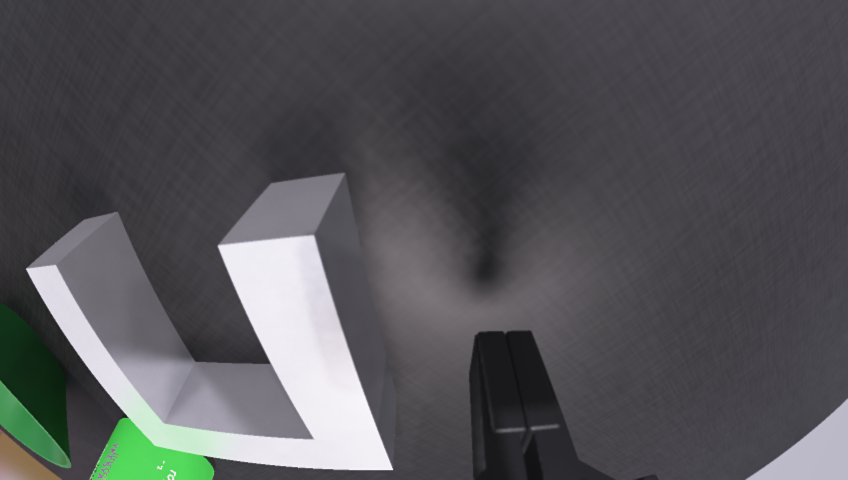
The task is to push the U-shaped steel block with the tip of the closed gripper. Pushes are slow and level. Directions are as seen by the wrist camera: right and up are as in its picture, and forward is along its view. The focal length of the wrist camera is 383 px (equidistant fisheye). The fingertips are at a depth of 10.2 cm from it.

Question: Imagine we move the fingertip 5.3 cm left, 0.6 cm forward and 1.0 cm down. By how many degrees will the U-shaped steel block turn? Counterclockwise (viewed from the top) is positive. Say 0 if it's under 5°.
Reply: 0

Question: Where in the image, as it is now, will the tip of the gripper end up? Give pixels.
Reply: (318, 380)
